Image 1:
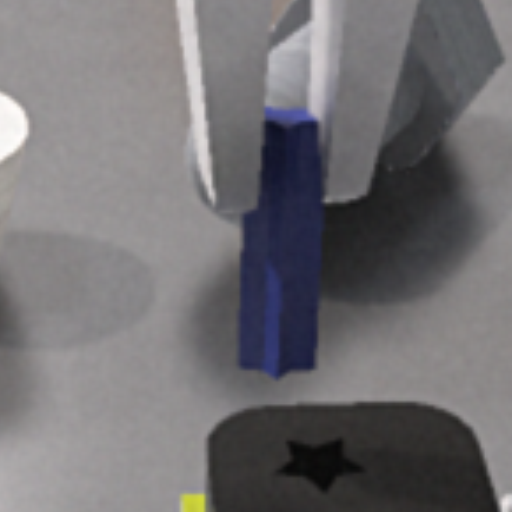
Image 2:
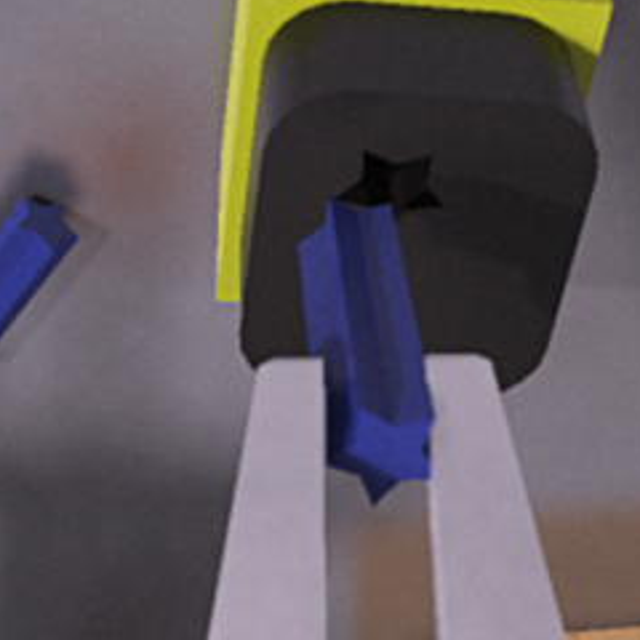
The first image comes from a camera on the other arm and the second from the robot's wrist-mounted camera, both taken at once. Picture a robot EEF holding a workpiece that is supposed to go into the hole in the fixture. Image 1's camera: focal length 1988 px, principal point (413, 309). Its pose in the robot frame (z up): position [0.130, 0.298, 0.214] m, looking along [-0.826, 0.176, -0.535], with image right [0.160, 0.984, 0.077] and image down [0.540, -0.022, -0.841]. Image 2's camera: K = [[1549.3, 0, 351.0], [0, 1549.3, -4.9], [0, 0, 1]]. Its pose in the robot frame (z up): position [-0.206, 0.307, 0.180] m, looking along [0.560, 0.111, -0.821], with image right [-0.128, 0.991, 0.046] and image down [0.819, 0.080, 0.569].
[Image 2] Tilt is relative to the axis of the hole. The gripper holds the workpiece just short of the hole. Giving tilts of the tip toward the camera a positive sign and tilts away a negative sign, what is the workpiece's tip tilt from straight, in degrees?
-11°

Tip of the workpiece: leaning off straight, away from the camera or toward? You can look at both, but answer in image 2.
Away

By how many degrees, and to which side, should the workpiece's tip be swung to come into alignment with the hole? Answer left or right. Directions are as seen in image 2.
3 degrees, right

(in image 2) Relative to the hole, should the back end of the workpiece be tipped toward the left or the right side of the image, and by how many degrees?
Toward the left side, 3 degrees

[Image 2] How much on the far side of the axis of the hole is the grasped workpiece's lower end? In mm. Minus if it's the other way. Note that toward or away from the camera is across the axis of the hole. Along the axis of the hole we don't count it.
-6

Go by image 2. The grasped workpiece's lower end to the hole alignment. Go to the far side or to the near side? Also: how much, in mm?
6 mm to the far side

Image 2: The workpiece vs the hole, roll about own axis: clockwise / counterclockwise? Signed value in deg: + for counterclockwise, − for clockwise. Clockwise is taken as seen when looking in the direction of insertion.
-5

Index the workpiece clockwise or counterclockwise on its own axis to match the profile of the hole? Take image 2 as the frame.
Counterclockwise
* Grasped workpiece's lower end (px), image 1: (276, 364)
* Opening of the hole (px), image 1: (319, 463)
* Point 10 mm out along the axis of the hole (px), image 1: (322, 403)
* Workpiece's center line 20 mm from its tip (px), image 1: (281, 224)
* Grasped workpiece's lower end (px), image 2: (350, 236)
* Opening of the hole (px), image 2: (391, 189)
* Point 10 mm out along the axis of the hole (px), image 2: (398, 250)
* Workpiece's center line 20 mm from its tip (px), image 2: (369, 350)
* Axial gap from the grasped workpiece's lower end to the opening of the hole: 13 mm
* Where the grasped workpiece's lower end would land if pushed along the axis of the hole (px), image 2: (345, 153)
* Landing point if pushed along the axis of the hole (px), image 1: (272, 443)

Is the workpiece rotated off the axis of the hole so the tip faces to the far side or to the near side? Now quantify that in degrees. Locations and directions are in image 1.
12 degrees to the near side

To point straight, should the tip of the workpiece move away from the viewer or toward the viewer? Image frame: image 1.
away
